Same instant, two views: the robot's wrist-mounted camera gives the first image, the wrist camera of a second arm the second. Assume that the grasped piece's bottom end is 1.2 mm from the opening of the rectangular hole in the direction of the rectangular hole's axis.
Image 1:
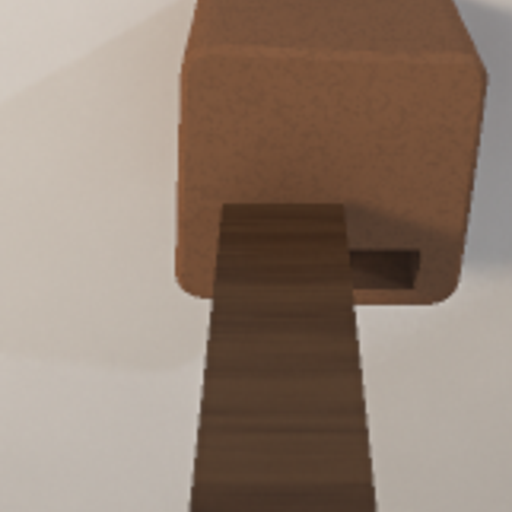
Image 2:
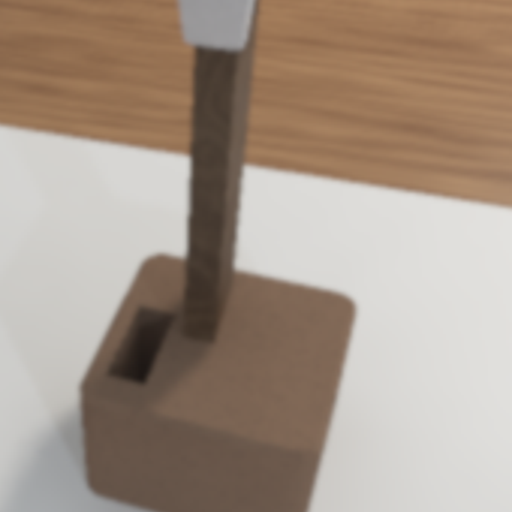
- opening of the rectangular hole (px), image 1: (355, 270)
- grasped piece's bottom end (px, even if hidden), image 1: (283, 218)
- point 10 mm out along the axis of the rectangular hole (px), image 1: (358, 297)
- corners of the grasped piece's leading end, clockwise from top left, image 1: (227, 204), (338, 204), (337, 231), (228, 231)
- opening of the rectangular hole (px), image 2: (141, 343)
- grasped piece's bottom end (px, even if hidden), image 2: (208, 311)
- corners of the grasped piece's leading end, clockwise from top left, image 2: (205, 282), (229, 286), (211, 342), (186, 337)
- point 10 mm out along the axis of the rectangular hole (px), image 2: (141, 317)
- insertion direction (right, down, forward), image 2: [0.02, 0.69, 0.72]
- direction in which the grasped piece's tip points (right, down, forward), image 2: [0.02, 0.69, 0.72]
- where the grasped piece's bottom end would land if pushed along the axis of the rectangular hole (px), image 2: (208, 314)
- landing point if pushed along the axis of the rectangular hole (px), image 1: (283, 215)
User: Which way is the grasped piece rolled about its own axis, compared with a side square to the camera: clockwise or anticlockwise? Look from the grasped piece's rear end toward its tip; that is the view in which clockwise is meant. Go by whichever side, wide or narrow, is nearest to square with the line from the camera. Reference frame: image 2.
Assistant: clockwise
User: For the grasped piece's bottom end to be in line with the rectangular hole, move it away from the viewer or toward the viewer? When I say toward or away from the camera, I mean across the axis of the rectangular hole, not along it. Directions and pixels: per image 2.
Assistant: toward
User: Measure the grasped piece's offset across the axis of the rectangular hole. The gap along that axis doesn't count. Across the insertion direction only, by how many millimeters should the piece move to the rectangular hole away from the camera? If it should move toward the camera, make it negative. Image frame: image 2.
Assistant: -11.6 mm
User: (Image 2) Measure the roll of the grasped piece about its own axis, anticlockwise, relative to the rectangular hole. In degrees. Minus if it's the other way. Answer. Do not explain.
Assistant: 3.2
